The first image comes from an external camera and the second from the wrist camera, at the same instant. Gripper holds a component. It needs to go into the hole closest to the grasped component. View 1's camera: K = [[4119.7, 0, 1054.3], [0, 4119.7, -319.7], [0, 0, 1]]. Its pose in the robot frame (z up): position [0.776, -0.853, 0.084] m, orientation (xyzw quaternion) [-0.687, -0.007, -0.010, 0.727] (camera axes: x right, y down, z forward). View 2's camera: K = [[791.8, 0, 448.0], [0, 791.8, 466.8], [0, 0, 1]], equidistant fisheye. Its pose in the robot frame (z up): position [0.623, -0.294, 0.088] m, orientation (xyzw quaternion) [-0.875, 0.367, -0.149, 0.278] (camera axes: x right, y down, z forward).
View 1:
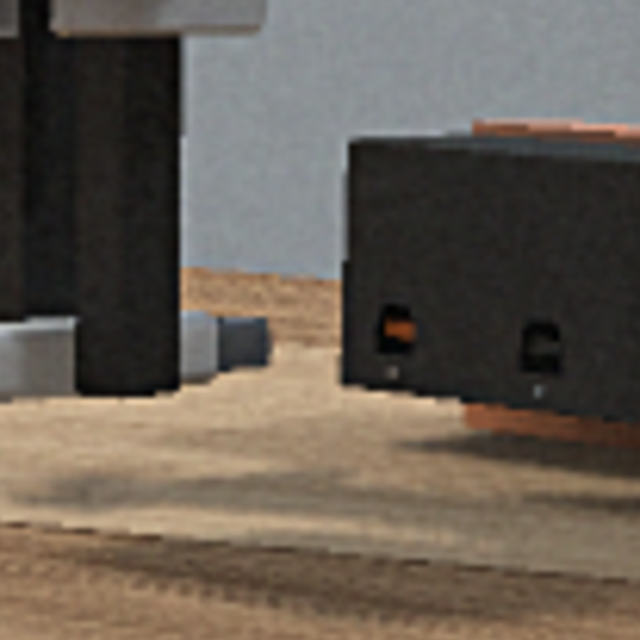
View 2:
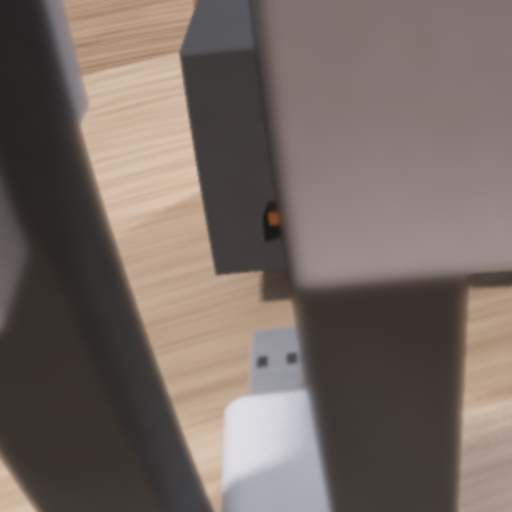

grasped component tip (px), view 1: [254, 341]
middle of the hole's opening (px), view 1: [395, 330]
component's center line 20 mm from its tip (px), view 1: [149, 350]
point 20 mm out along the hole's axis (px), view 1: [297, 338]
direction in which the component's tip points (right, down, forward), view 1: [0.61, 0.06, 0.79]
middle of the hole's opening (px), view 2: [290, 220]
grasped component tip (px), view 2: [281, 347]
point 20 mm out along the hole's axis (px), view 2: [290, 308]
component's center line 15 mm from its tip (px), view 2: [282, 441]
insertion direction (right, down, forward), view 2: [-0.14, -0.80, 0.58]
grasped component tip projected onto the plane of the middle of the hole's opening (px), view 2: [282, 220]
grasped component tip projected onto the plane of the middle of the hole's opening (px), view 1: [390, 329]
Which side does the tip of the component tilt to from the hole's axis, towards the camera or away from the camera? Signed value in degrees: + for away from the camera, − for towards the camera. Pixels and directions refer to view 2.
0
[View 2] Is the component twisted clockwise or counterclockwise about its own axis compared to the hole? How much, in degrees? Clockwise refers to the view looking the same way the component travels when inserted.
2° counterclockwise
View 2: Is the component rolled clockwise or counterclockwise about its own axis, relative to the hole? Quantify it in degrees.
2° counterclockwise
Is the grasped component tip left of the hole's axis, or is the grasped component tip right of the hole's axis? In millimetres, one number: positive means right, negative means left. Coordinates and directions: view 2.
-1
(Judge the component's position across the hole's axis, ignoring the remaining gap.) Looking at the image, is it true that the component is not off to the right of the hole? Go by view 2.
Yes
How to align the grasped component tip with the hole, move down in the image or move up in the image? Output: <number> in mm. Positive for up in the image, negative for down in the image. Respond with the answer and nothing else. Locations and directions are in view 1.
0
